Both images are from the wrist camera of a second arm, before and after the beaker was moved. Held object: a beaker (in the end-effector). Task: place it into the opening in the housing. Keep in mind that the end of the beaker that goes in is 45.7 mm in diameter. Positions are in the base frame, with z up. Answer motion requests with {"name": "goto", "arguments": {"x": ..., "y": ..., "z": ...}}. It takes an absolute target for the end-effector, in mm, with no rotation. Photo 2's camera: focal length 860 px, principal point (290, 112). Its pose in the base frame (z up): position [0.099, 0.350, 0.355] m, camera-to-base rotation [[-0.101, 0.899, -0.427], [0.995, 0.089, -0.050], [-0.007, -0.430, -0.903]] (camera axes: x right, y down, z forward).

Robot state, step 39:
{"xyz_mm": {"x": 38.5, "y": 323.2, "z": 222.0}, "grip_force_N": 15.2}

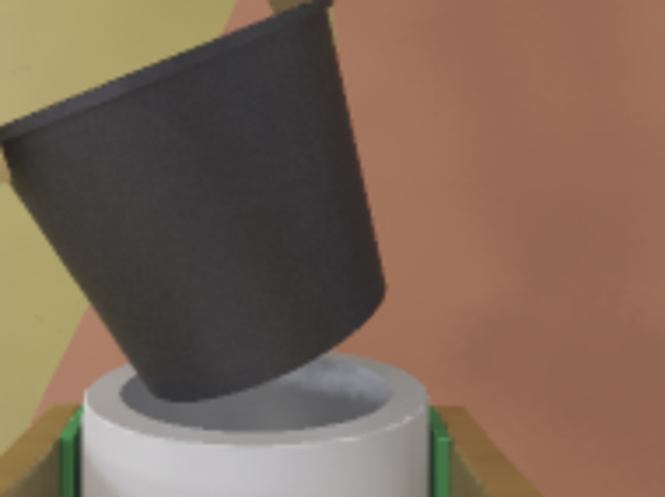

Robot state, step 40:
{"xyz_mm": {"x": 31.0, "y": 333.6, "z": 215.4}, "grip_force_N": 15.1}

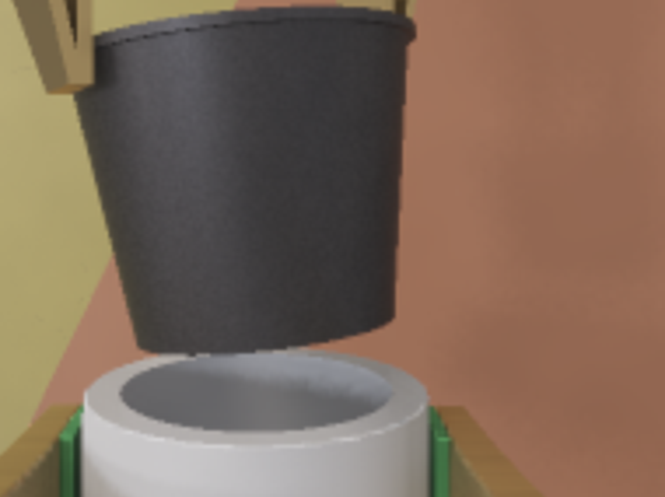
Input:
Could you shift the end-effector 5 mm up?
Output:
{"name": "goto", "arguments": {"x": 31.0, "y": 333.6, "z": 220.4}}
